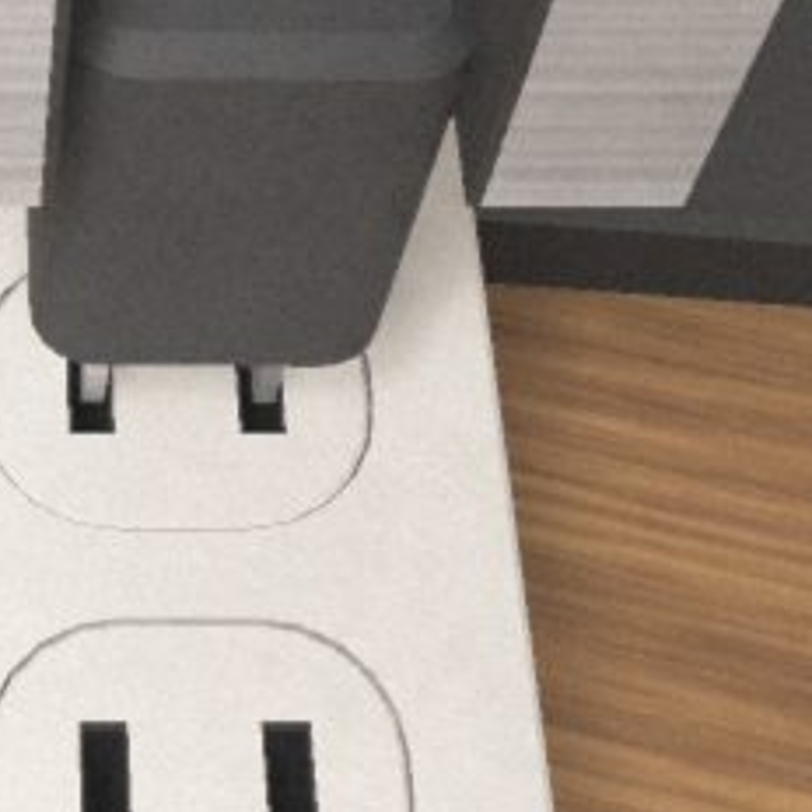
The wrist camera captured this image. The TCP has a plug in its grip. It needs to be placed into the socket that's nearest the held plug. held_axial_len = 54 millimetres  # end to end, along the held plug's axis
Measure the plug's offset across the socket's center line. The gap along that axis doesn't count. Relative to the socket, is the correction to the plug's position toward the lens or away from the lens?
Toward the lens
